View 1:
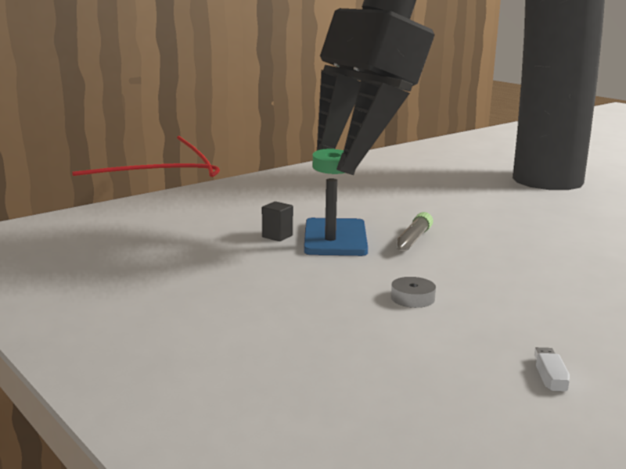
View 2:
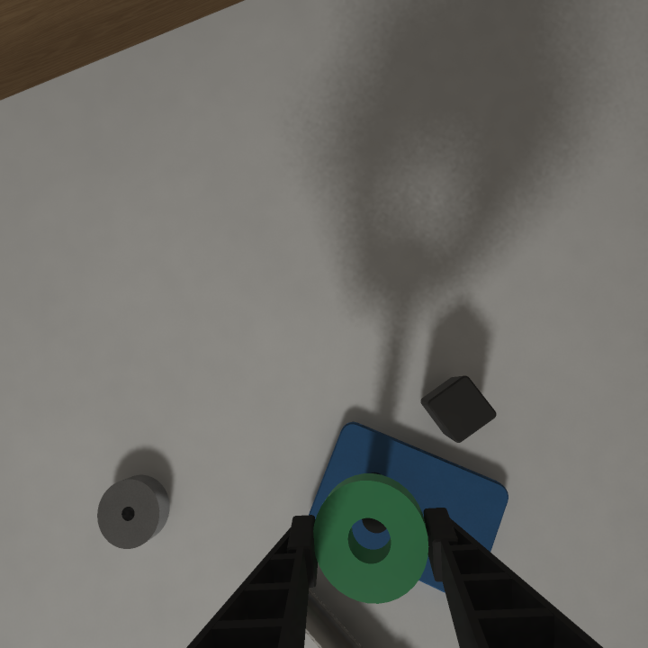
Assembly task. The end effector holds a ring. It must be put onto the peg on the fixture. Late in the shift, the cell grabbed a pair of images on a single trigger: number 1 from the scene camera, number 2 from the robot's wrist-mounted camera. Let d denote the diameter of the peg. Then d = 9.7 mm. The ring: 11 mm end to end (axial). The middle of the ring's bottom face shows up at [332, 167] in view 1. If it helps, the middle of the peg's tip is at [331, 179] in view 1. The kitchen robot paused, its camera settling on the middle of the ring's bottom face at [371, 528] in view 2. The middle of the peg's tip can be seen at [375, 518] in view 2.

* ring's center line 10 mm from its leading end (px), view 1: [333, 156]
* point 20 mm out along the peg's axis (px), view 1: [332, 156]
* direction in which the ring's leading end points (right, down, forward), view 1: [-0.03, 0.92, 0.40]
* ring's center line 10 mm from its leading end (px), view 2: [369, 539]
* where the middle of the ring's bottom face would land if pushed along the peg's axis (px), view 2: [371, 517]
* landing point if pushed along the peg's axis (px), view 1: [332, 180]
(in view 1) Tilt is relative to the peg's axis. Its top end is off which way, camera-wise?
Toward the camera.
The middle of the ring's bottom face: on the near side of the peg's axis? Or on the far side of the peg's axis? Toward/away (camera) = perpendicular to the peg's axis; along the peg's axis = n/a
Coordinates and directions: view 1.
near side
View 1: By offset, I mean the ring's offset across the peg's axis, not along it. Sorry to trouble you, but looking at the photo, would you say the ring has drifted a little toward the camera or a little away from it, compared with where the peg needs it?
toward
